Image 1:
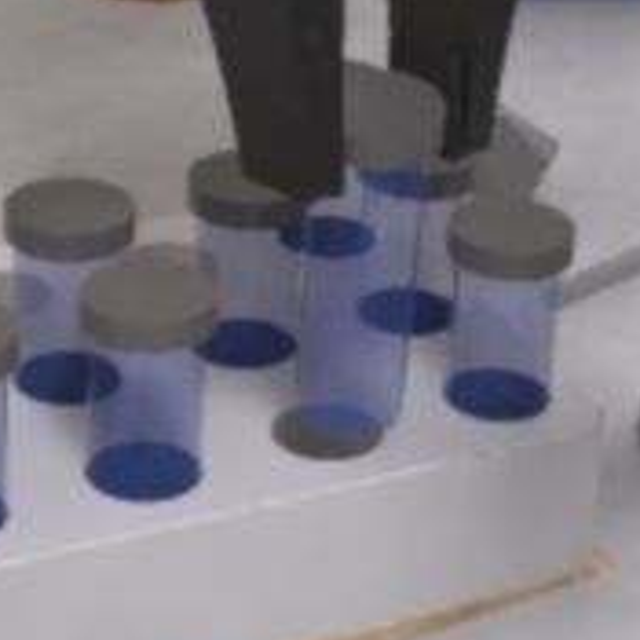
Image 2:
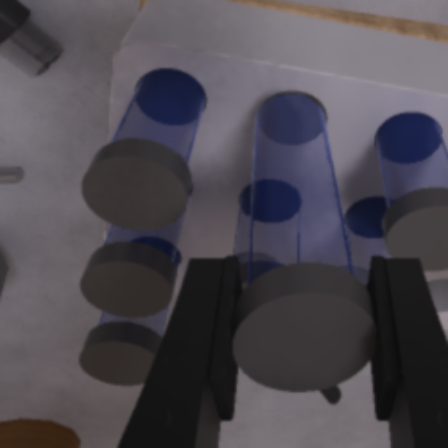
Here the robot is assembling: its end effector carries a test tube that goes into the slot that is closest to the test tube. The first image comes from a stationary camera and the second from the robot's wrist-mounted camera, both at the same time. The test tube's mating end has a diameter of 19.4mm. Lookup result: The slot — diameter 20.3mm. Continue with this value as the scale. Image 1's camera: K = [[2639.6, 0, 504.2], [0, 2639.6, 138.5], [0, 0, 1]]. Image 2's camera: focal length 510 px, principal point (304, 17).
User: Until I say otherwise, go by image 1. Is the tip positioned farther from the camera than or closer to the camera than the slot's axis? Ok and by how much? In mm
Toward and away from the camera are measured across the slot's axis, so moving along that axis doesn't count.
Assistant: 2.9 mm closer
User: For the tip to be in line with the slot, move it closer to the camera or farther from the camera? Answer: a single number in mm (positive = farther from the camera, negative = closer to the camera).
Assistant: 2.9
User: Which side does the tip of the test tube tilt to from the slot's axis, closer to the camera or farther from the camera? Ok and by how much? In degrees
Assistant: 7° farther
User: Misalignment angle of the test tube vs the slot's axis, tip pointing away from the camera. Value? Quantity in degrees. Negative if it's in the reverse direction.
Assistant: 7
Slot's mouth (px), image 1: (326, 431)
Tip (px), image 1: (346, 407)
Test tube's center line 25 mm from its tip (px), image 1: (357, 291)
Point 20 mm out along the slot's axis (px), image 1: (332, 332)
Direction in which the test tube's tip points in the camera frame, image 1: [-0.11, 0.85, 0.52]
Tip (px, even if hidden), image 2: (289, 122)
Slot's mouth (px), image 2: (292, 118)
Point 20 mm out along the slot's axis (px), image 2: (290, 170)
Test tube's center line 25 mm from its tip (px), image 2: (294, 184)
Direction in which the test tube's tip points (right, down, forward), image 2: [-0.07, -0.38, 0.92]
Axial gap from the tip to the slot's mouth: 6.8 mm
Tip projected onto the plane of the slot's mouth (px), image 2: (290, 106)
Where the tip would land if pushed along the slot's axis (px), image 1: (344, 441)
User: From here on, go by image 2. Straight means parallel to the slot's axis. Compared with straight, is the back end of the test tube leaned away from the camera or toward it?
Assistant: Toward the camera
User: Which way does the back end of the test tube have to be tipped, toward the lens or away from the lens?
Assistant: Away from the lens
